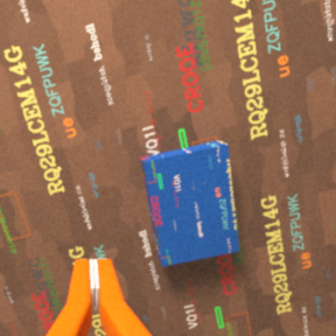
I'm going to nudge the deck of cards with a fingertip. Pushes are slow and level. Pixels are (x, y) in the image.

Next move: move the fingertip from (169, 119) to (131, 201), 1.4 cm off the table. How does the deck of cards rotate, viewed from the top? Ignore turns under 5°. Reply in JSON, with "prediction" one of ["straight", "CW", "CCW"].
{"prediction": "CCW"}
